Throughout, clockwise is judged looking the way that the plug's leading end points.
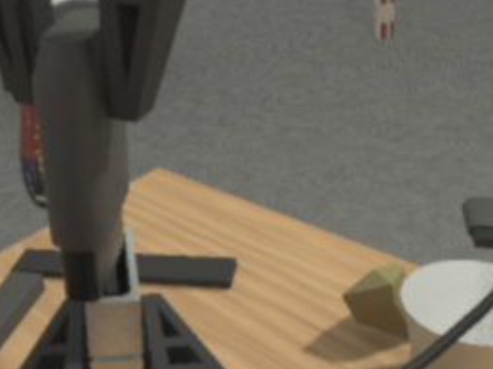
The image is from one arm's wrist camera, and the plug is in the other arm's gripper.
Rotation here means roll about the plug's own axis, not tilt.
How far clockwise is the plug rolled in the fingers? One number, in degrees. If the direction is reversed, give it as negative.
-15.5
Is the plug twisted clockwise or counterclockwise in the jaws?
counterclockwise
